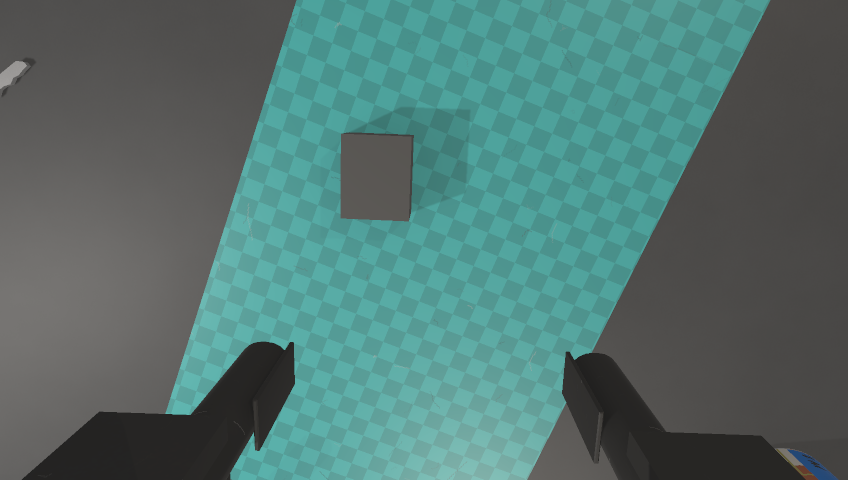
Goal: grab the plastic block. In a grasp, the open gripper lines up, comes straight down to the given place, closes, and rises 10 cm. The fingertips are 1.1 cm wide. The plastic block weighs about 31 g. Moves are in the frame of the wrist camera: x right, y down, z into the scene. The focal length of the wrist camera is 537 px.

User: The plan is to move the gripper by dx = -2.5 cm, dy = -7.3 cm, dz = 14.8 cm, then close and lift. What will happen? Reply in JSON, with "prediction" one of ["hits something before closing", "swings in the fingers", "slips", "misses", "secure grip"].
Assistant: {"prediction": "secure grip"}
